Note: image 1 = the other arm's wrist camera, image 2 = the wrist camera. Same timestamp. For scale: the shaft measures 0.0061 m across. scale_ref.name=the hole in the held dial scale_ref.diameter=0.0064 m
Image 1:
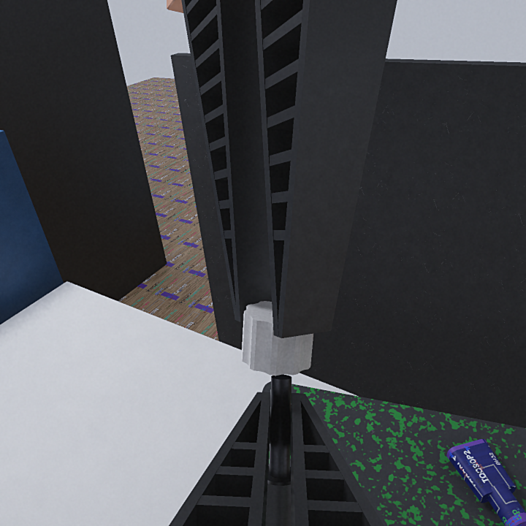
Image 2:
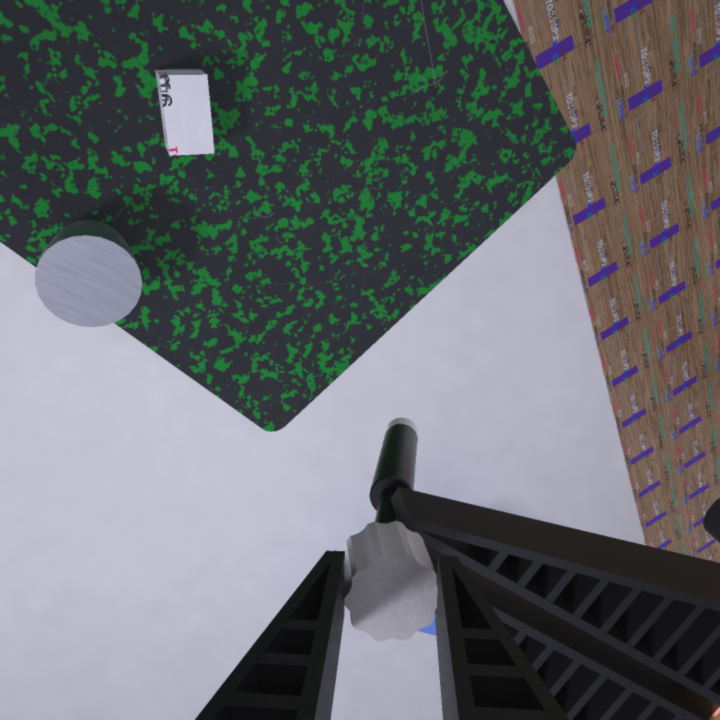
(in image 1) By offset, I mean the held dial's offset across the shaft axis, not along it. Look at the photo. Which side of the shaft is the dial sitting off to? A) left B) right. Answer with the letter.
A

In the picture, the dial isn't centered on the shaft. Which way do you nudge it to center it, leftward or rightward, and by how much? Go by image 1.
Rightward, 1.6 mm

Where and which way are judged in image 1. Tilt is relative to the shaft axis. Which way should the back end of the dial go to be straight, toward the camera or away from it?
Away from the camera, by 13°.

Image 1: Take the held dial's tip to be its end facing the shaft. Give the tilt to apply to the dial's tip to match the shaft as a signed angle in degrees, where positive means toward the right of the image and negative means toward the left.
+3°

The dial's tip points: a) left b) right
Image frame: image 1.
a

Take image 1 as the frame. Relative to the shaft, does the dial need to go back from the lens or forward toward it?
Back from the lens, 1.6 mm.

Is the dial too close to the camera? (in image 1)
Yes.

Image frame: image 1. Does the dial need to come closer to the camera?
No.
